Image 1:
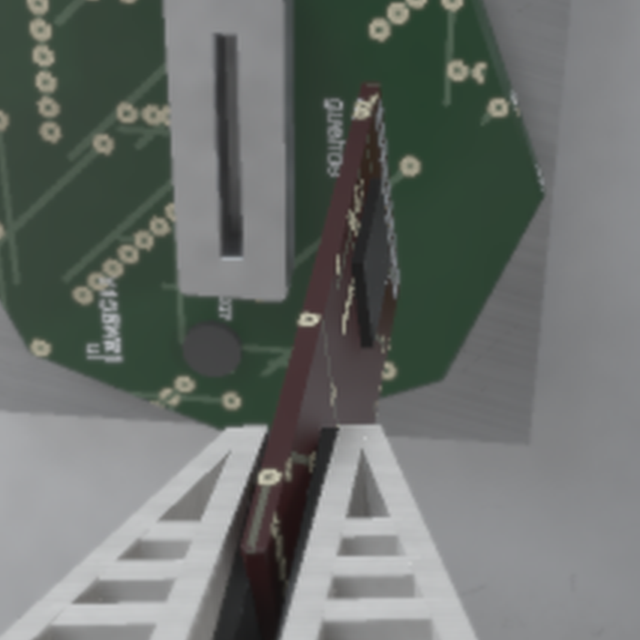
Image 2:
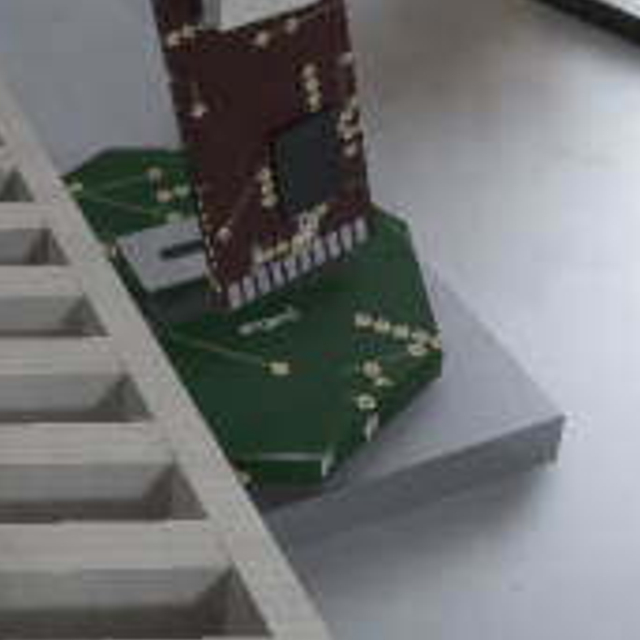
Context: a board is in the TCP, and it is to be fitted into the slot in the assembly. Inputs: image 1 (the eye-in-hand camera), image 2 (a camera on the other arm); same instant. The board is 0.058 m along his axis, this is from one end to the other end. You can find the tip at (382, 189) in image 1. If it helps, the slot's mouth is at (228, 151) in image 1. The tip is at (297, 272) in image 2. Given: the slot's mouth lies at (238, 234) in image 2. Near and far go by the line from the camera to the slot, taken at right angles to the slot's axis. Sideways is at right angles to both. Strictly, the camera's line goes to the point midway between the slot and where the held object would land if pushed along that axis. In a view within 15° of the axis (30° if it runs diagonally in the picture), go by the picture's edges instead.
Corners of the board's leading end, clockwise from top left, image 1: (362, 81), (380, 81), (399, 286), (383, 286)
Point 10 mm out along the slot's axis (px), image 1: (210, 192)
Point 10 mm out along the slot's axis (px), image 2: (240, 174)
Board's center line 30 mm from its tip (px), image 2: (263, 75)
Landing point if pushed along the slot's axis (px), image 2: (294, 310)
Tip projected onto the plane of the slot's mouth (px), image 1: (386, 164)
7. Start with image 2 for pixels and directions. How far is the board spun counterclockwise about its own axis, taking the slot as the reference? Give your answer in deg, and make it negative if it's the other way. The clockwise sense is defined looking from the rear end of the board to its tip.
6
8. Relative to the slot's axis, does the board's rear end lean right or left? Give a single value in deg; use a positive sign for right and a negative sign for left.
-9
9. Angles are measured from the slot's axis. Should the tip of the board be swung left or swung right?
It should be swung left.
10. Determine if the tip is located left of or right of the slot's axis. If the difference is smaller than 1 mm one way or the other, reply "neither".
Right
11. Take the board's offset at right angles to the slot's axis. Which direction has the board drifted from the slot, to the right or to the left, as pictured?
It has drifted to the right.
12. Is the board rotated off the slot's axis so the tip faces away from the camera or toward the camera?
Away
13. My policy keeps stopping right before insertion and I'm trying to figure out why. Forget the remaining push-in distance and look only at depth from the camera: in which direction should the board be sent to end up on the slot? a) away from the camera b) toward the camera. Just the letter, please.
a
